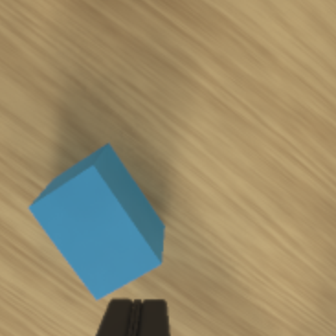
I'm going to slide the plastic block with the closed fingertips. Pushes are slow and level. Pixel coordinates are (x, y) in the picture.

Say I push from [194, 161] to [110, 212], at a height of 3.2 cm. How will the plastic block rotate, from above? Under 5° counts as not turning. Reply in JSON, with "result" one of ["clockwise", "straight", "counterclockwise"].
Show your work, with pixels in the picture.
In the picture, it goes mostly left.
The center of mass is at [102, 217].
The push's line passes through the center of mass.
Pushing left, through the center of mass, slides it with almost no turn.
Answer: {"result": "straight"}
